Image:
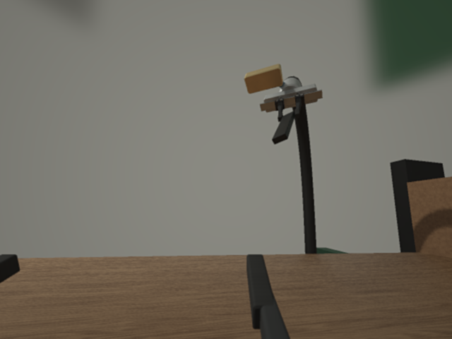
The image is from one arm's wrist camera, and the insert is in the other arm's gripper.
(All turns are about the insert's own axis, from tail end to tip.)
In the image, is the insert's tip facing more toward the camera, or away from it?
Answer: Toward
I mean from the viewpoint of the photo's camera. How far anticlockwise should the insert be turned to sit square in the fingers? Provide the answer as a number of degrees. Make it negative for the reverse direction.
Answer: -17
